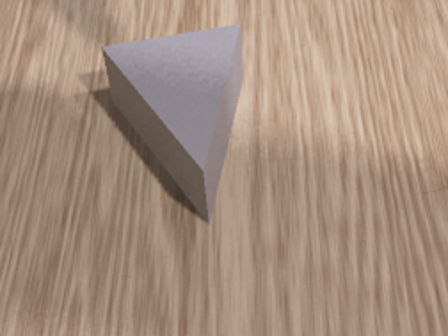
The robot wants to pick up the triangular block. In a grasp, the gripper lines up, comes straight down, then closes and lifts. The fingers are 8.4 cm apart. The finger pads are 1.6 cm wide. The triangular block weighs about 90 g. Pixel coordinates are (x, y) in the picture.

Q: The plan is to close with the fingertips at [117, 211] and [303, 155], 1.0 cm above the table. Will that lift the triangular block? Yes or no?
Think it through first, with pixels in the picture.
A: Way in: clear.
The fingers overlap it by 2.6 cm from their tips.
Width at the pads: 1.6 cm
Once gripped, the pads press on it about 20° from head-on.
Weight: about 90 g
Center of mass: [184, 104], 4.3 cm horizontally from the middle of where it's gripped
The pads can hold that.
Answer: Yes
